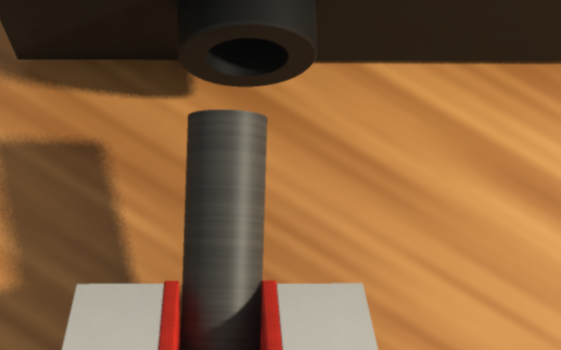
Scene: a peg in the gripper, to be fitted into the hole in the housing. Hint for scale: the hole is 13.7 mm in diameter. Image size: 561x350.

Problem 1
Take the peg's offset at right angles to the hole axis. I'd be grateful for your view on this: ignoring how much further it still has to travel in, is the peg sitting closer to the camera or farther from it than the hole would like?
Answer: closer

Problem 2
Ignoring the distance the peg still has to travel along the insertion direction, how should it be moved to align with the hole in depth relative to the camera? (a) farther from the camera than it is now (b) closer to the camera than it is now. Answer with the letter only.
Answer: a

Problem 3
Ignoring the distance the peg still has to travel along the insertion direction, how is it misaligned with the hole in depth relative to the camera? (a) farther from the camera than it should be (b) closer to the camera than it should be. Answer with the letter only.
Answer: b

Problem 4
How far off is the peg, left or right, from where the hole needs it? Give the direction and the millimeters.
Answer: 3.3 mm left

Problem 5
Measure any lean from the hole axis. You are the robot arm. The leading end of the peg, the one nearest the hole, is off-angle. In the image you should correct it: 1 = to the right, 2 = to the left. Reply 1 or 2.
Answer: 2

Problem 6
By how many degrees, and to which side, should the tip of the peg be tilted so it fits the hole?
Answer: 2° to the left

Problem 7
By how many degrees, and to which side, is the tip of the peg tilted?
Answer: 2° to the right

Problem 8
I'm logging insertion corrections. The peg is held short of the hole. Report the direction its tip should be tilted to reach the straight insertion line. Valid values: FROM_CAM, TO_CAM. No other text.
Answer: FROM_CAM

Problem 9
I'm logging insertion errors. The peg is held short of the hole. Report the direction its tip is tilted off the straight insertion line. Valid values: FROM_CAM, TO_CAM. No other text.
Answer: TO_CAM
